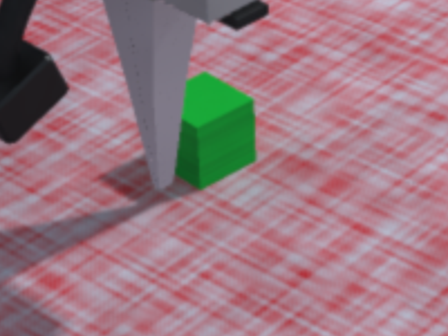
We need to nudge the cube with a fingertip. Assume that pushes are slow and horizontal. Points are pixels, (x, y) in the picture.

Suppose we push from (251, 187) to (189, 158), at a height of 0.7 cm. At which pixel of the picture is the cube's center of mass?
(202, 130)

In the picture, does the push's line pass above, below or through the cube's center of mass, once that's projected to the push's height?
Below it

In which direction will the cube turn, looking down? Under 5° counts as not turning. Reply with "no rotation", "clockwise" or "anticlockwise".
clockwise
